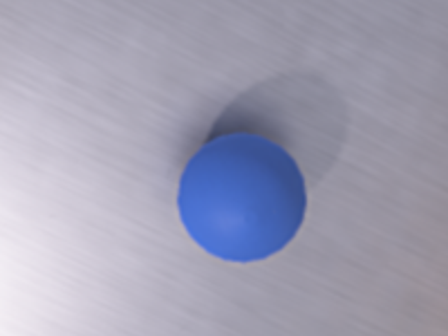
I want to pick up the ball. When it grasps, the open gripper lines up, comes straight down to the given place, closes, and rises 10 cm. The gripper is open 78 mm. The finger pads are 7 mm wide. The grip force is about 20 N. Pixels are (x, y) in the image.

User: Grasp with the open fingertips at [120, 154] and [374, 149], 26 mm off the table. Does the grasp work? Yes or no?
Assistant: No
